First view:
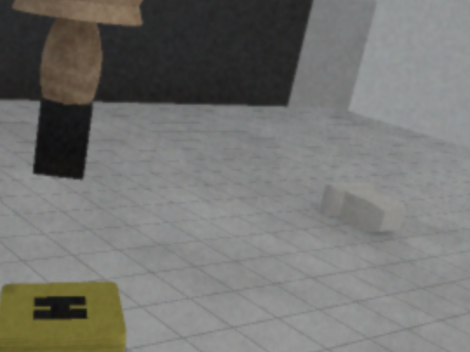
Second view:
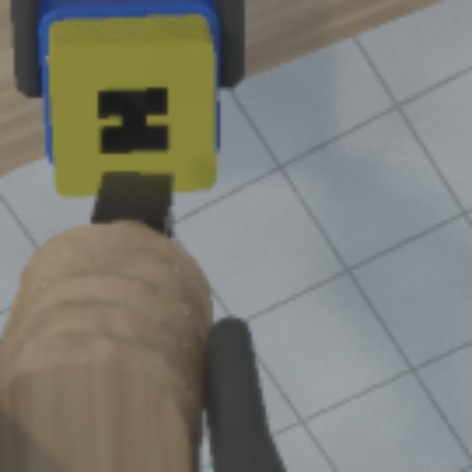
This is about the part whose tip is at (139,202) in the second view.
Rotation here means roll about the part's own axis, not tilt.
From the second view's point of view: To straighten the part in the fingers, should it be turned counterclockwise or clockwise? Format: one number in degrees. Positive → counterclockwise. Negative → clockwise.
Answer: 0.0
